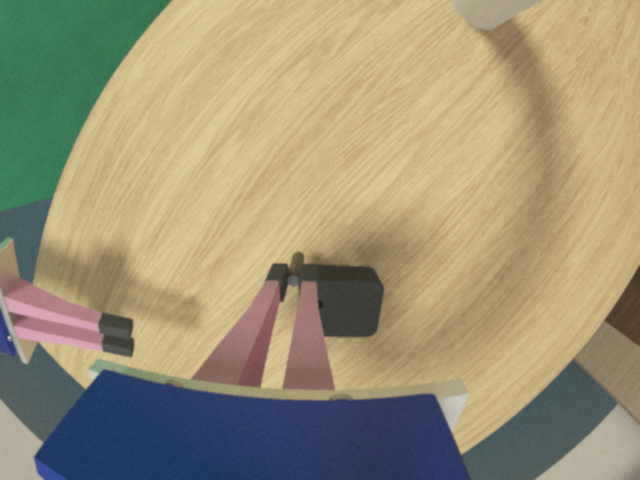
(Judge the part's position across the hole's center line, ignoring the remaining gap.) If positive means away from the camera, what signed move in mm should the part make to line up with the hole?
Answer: +40.4 mm
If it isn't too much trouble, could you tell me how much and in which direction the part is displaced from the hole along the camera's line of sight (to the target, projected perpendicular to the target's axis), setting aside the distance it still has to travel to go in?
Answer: 40.4 mm toward the camera
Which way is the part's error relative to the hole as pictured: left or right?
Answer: Left
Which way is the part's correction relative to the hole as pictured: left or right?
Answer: Right
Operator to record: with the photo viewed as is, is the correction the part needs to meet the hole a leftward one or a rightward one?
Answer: Rightward
